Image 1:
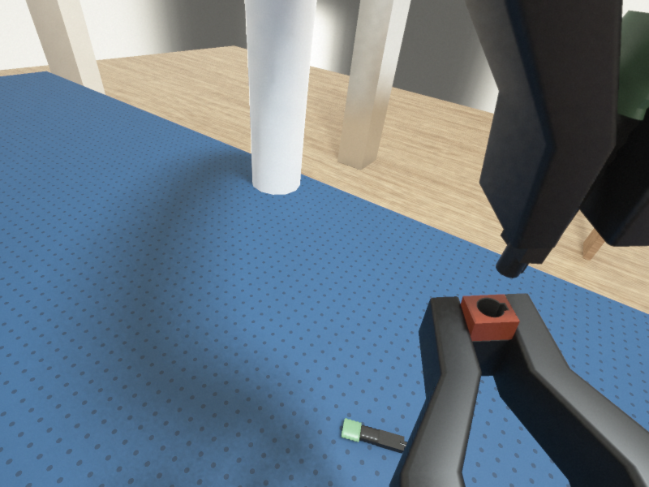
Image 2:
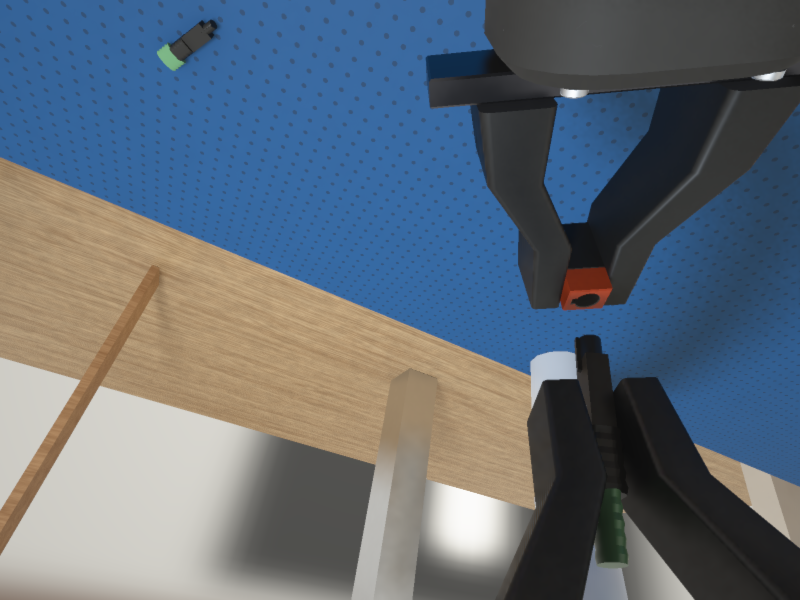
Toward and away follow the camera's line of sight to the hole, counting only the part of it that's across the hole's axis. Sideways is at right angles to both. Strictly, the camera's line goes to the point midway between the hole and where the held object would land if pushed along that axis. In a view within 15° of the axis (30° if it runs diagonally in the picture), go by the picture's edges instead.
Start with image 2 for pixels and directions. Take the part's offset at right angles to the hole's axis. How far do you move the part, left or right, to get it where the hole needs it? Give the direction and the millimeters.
2 mm right
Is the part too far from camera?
Yes
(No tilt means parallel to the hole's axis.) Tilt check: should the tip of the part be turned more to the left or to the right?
left
